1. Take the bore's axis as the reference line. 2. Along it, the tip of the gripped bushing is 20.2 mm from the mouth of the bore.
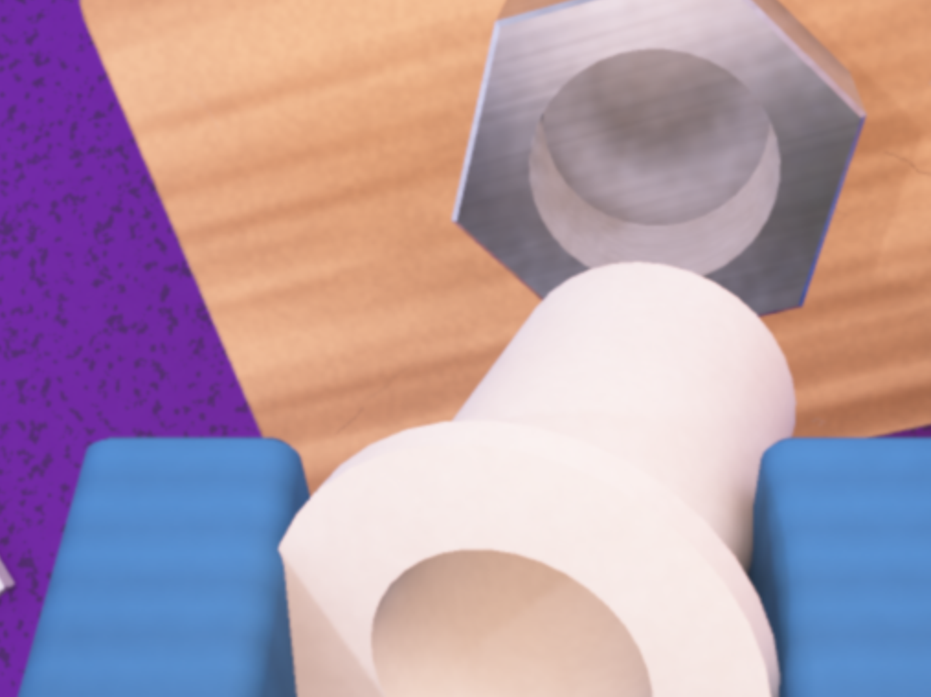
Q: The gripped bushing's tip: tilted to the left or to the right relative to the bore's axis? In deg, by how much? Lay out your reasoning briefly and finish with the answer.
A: Tip at [651, 395]
20 mm back along its center line: [553, 587]
If it were straight, that would be at [645, 592]
The difference has a component of 92.5 px to the left
At about 20.44 px/mm, that's 92.5 / 20.44 = 4.5 mm
Its tail end leans asin(4.5 / 20) = 13° that way, so its tip points to the right
Final answer: Right, 13°
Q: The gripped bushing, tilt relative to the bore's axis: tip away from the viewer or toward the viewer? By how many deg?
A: Toward, 1°
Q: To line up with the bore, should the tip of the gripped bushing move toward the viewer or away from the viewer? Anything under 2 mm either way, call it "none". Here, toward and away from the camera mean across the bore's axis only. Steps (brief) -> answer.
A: Tip at [651, 395], bore at [653, 170]
Gap along the axis ≈ 20.2 mm
Pushed straight in, it lands at [655, 264]
Its miss has a component of 93.9 px away from the viewer
Scale that way ≈ 12.68 px/mm
Offset = 93.9 / 12.68 = 7.4 mm
Final answer: Toward
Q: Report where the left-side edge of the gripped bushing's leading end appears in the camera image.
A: [514, 373]
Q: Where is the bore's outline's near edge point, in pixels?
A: [658, 48]
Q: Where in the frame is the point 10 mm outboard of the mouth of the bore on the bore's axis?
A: [651, 221]
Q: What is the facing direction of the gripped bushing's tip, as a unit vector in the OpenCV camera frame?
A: [0.29, -0.38, 0.88]
